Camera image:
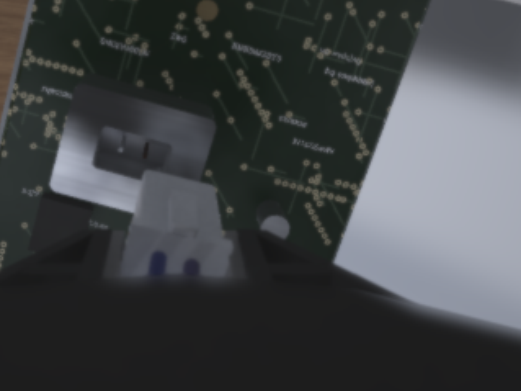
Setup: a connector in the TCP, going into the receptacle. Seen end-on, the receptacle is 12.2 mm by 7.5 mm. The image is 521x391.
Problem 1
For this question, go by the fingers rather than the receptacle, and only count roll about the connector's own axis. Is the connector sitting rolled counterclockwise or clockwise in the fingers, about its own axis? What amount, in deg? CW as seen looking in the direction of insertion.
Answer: clockwise, 14°
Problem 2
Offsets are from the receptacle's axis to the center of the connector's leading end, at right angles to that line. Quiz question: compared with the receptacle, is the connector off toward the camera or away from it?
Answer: Away from it
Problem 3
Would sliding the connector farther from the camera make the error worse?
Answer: Yes
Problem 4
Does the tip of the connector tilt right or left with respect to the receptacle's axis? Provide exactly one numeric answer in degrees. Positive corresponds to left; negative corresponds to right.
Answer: 0
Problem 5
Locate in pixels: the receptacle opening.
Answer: [132, 156]
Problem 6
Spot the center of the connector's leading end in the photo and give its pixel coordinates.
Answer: [175, 196]
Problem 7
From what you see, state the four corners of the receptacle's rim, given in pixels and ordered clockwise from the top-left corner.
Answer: [102, 125], [173, 145], [161, 186], [90, 167]
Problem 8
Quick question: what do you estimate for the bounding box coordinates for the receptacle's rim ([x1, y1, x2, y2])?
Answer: [90, 125, 173, 186]
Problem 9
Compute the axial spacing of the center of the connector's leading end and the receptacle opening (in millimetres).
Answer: 5.6 mm
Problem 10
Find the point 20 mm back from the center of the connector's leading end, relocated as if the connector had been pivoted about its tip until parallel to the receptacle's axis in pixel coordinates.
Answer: [174, 259]
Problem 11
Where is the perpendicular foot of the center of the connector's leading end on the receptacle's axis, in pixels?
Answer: [129, 167]
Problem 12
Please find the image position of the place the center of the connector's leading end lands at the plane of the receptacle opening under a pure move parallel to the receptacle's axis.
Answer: [175, 183]
